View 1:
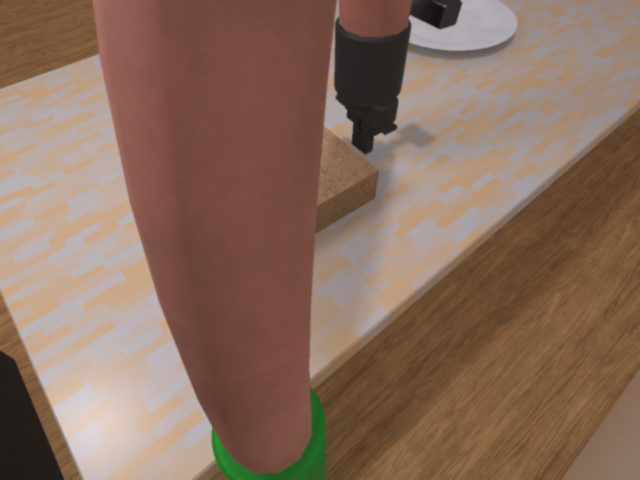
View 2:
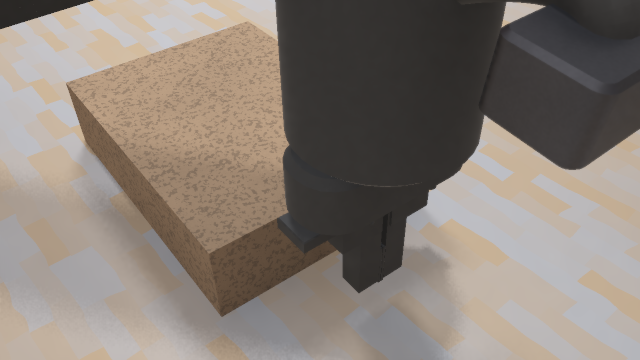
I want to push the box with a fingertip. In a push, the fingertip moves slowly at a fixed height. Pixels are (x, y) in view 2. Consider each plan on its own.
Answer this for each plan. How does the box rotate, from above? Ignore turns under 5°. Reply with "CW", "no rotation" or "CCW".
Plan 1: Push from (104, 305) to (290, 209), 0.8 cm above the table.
CCW
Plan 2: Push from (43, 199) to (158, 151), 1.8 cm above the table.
CW
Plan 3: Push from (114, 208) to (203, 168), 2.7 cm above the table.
CCW
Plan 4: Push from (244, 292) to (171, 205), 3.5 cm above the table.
CW
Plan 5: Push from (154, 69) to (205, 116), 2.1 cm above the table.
no rotation
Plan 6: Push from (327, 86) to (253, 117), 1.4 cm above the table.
CCW
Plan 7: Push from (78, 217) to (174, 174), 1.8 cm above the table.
no rotation
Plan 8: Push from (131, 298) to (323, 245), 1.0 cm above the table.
CCW
